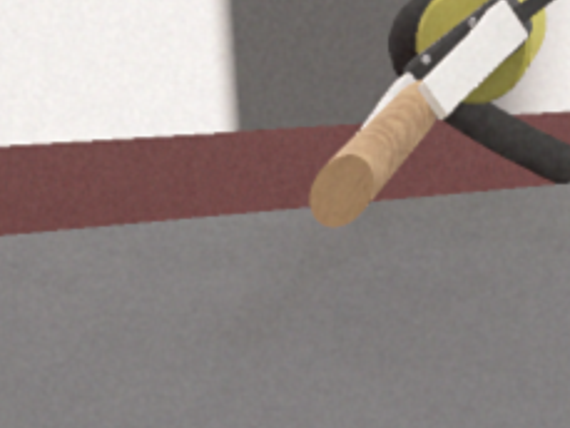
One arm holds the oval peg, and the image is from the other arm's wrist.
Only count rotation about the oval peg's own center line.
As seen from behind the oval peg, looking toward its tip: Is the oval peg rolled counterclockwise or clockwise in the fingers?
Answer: Clockwise
